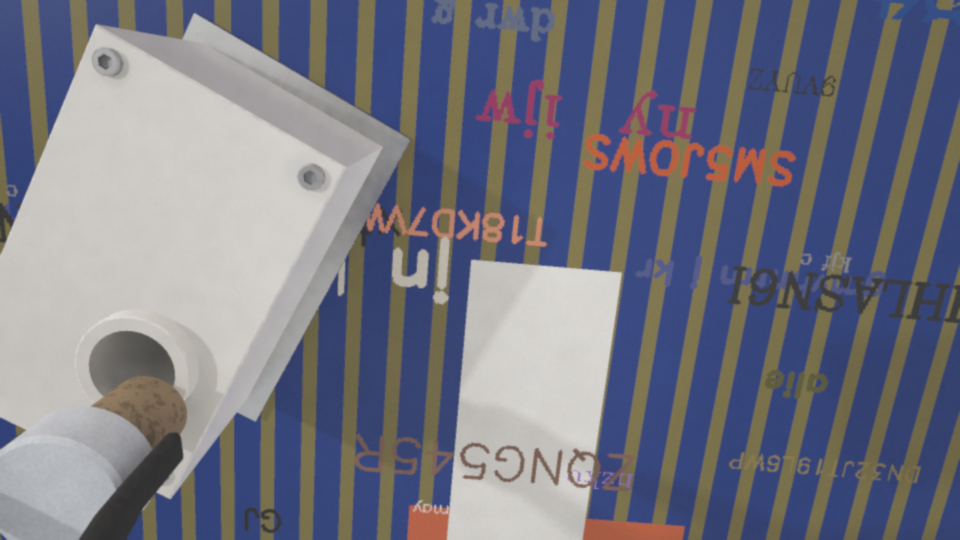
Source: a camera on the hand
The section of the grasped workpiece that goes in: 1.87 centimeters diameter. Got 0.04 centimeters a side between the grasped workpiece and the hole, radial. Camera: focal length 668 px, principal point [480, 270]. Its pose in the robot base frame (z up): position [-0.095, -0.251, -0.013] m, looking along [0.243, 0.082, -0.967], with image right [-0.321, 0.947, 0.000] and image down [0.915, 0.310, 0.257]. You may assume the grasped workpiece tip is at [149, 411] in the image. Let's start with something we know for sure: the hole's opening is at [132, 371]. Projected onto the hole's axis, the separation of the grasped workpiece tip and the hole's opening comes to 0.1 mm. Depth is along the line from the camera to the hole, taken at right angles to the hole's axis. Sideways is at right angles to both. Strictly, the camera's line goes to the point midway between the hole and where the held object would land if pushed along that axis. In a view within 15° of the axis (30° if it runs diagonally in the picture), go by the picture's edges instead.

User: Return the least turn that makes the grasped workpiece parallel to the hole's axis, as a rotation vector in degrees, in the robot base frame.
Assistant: [0, 0, 0]
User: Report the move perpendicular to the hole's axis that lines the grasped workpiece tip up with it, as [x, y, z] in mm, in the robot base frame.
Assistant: [-8.5, -5.7, 0.0]
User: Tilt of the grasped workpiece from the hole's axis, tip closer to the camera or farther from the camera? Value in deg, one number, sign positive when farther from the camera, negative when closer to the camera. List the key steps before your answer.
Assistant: Tip at [149, 411]
30 mm back along its center line: [72, 484]
If it were straight, that would be at [72, 484]
The difference has a component of 0.0 px closer to the camera
At about 4.66 px/mm, that's 0.0 / 4.66 = 0.0 mm
Its rear end leans asin(0.0 / 30) = 0° that way
Final answer: 0
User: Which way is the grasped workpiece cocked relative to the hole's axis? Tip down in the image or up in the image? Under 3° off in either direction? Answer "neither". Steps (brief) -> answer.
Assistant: Tip at [149, 411]
30 mm back along its center line: [72, 484]
If it were straight, that would be at [72, 484]
The difference has a component of 0.0 px up in the image
At about 5.44 px/mm, that's 0.0 / 5.44 = 0.0 mm
Its rear end leans asin(0.0 / 30) = 0° that way
Final answer: neither
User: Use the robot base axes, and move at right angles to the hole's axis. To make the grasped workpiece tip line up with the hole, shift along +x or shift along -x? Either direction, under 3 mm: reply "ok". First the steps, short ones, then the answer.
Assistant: Move down in the image ≈ -9.3 mm, along [0.51, 0.86, 0.00]
Move farther from the camera ≈ -4.4 mm, along [0.86, -0.51, 0.00]
x: -9.3 × 0.51 + -4.4 × 0.86 = -8.5 mm
Final answer: -x
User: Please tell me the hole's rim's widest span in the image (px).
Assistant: 89 px
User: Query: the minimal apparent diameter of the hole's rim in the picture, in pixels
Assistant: 76 px
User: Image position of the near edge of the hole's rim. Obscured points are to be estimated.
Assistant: [161, 345]
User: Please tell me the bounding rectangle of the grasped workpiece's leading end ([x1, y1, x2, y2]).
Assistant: [110, 376, 187, 445]
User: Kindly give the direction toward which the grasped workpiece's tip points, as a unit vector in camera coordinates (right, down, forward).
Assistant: [0.00, -0.26, 0.97]
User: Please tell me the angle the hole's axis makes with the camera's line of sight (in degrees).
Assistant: 35°
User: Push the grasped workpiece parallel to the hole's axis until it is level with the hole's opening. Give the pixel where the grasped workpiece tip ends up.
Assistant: [149, 410]
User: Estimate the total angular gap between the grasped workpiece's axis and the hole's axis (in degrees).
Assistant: 0°
